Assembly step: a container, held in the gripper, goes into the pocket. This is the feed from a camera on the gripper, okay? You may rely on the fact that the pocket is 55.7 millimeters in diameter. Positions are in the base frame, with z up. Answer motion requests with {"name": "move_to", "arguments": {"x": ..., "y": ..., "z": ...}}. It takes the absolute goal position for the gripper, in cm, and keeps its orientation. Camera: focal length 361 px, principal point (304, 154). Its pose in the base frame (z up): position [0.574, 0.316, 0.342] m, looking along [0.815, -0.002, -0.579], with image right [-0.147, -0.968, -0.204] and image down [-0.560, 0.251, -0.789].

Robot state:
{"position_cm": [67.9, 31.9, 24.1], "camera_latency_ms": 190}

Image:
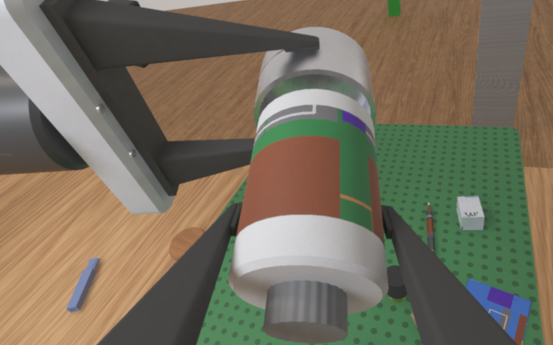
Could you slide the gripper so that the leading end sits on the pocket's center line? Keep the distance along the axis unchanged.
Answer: {"name": "move_to", "arguments": {"x": 68.0, "y": 32.0, "z": 23.7}}
